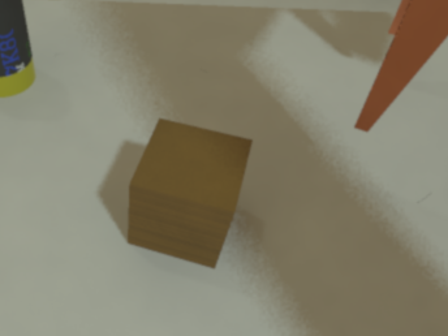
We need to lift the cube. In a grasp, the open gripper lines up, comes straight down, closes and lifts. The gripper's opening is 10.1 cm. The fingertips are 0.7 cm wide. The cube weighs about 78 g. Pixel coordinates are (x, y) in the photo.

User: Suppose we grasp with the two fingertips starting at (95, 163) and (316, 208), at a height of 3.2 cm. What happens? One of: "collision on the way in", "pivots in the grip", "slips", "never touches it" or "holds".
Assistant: holds
